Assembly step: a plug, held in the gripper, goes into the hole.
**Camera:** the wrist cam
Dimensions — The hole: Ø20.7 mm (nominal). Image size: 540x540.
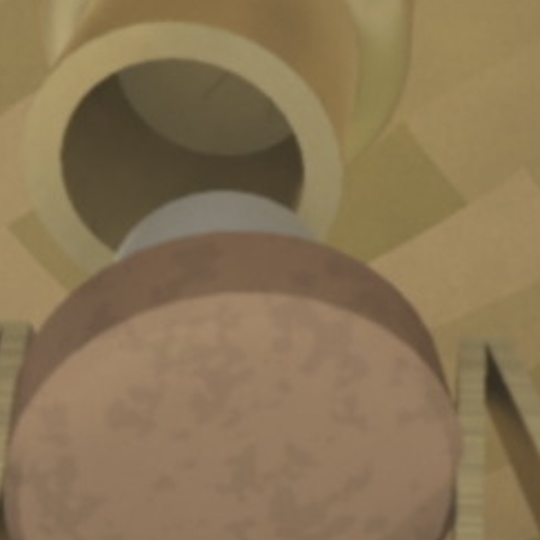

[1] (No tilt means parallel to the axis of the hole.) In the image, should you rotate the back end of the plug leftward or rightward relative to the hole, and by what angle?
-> Leftward, 10°

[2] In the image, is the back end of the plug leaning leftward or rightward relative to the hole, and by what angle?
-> Rightward, 10°

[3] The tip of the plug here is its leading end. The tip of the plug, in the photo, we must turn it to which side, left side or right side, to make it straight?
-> right

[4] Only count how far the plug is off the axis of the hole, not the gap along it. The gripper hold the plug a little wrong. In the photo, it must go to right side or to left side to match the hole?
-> Left side

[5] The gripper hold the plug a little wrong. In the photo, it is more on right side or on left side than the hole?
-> Right side
